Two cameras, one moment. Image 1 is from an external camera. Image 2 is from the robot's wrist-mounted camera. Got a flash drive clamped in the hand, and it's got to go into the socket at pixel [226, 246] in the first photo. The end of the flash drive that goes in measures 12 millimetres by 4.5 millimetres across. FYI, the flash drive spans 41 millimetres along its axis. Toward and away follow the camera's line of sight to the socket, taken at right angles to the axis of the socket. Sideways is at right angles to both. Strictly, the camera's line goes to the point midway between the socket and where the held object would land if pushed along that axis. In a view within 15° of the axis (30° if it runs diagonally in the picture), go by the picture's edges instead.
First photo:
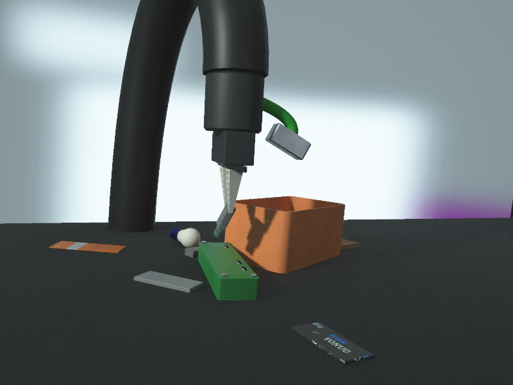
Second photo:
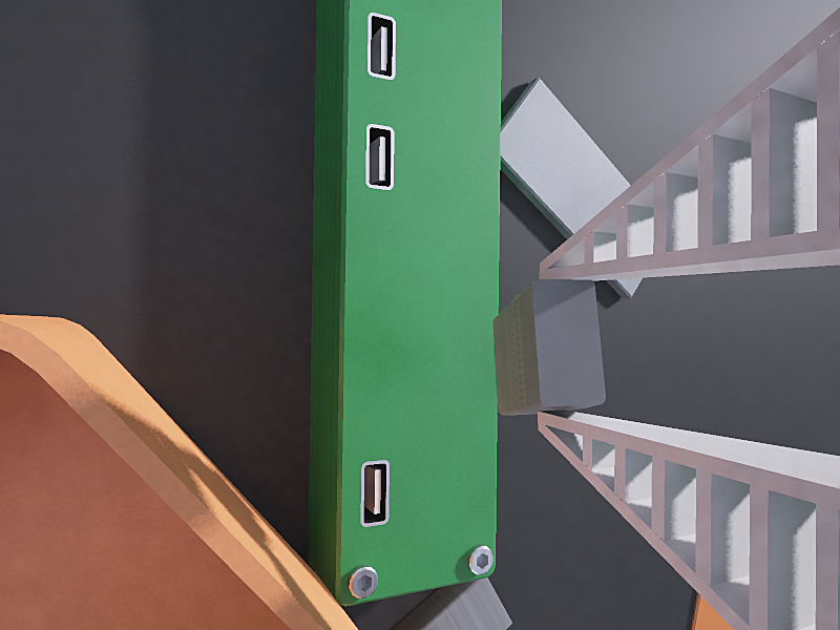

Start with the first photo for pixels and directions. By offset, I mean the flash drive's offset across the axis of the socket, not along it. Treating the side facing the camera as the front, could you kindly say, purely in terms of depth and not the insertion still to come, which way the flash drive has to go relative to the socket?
Toward the back
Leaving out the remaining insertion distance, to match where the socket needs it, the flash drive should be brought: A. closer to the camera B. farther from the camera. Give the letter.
B
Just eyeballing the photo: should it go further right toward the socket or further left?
It should go further right.
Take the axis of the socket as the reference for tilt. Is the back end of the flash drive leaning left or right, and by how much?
Right, 23°
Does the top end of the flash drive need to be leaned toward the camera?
No
